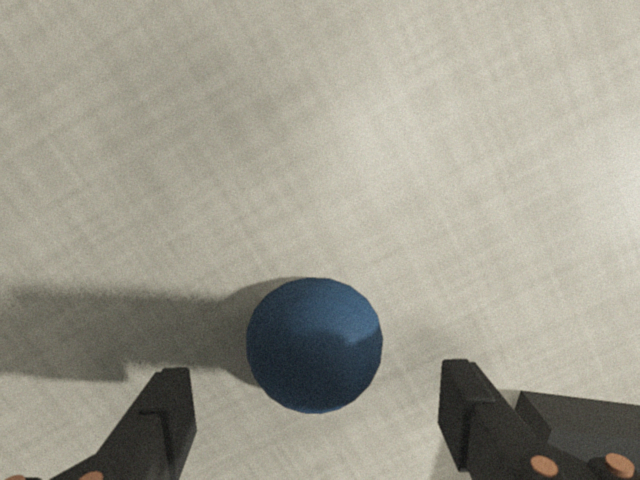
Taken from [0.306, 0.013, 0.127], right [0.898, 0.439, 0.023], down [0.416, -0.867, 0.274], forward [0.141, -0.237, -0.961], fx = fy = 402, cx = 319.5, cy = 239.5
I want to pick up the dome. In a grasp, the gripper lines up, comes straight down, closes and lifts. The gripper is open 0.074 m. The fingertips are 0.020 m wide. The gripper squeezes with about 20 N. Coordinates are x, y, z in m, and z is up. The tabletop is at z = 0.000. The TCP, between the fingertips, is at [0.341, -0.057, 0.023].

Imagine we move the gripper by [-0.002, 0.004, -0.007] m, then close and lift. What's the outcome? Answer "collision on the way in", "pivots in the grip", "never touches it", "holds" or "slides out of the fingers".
slides out of the fingers

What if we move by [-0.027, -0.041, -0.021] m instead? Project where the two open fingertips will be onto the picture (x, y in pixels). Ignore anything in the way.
[100, 423] and [303, 416]

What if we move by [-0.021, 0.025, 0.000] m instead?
[157, 303] and [421, 296]

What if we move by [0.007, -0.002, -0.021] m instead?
[226, 373] and [435, 367]

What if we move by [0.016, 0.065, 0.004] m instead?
[337, 238] and [621, 231]

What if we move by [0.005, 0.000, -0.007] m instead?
[213, 389] and [443, 382]
